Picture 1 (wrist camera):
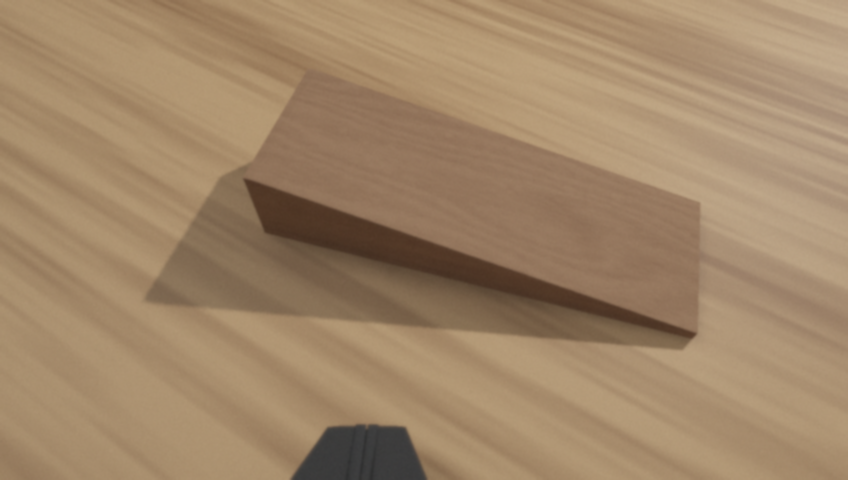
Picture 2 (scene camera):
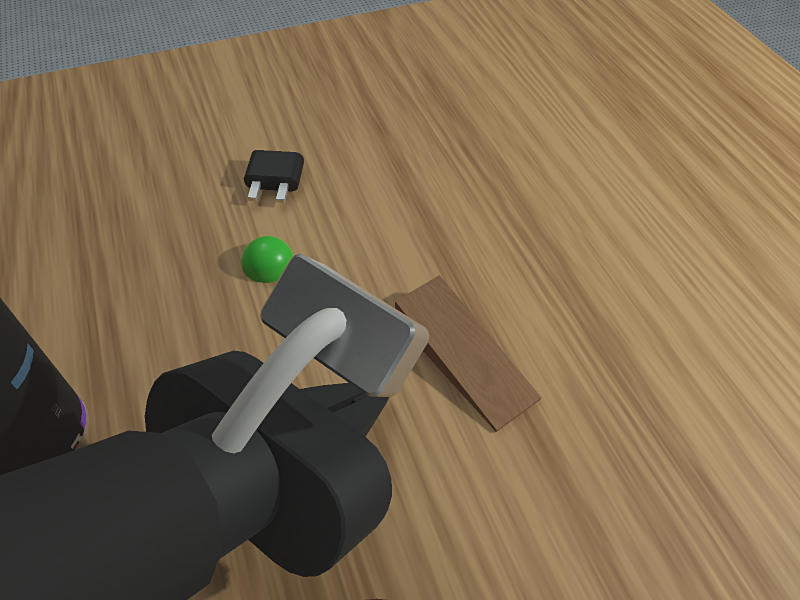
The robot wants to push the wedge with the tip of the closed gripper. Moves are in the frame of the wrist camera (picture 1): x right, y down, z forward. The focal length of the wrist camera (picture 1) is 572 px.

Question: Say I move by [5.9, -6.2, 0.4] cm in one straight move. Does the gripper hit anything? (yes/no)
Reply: no
